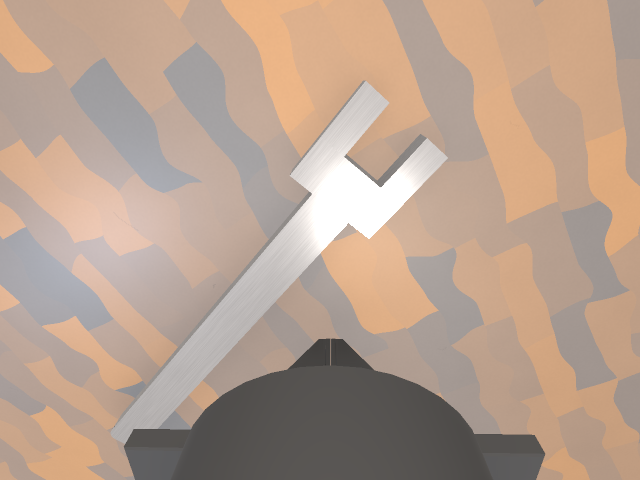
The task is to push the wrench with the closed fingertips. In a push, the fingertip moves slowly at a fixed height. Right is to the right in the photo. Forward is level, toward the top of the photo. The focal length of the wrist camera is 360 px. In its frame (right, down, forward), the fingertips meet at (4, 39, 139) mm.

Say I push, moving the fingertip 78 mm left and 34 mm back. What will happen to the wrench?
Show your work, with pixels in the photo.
The push goes from (330, 342) to (147, 402).
In the photo, it goes mostly left.
The center of mass is at (249, 296).
The push's line passes below the center of mass.
Pushing left, below the center of mass, turns it clockwise.
Answer: It slides, and turns clockwise by about 10° (seen from above).

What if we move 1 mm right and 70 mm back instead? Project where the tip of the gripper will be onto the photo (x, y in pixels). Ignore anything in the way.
(331, 463)

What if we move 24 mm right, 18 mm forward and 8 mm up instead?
(400, 317)

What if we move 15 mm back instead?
(330, 372)
